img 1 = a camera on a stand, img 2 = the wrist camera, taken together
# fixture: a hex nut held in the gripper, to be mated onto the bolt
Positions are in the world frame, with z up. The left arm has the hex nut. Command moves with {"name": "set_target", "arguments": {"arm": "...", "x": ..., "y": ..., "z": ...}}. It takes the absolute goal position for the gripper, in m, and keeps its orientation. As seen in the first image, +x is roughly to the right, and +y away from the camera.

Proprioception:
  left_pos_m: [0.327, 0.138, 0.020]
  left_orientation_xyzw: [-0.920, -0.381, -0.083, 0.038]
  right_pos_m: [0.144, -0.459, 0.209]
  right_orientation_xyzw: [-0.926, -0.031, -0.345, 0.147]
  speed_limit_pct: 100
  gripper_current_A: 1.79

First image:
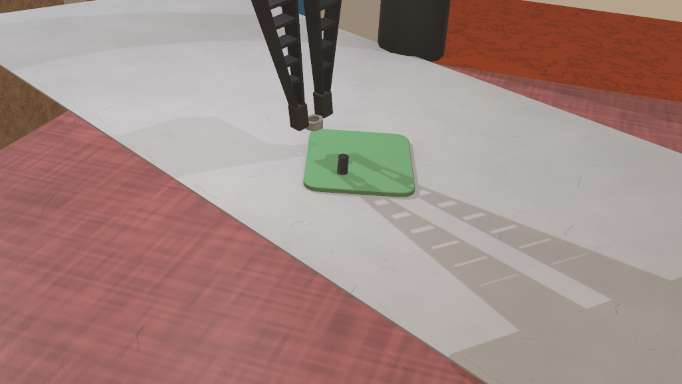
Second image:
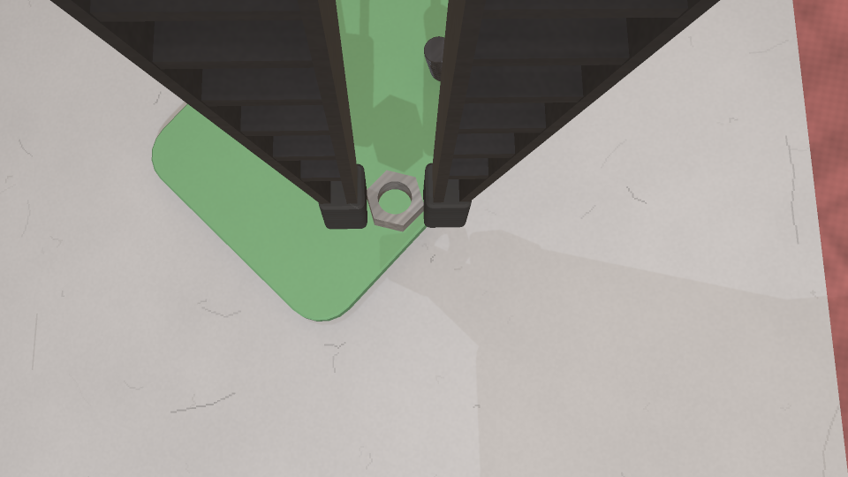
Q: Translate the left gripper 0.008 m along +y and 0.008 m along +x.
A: {"name": "set_target", "arguments": {"arm": "left", "x": 0.335, "y": 0.146, "z": 0.020}}
